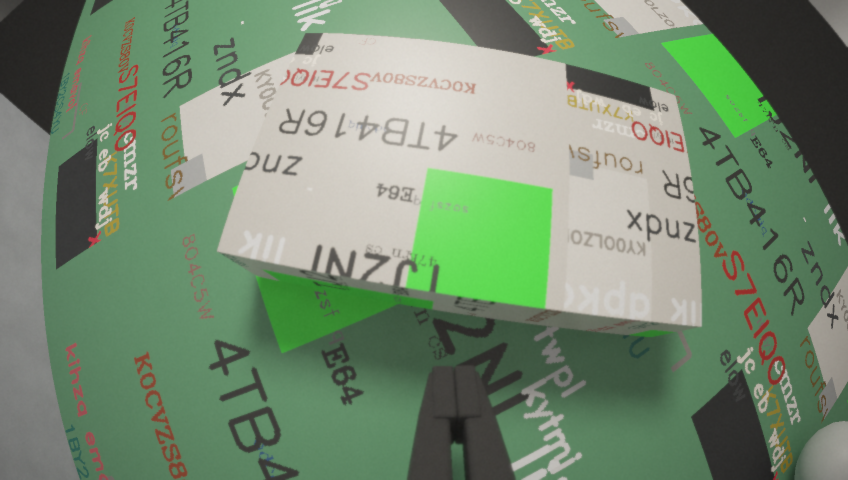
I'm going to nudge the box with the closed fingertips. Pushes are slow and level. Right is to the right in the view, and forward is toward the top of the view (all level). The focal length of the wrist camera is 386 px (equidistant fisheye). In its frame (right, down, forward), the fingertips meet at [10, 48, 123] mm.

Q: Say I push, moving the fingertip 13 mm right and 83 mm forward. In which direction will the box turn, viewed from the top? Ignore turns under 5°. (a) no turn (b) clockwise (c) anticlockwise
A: a
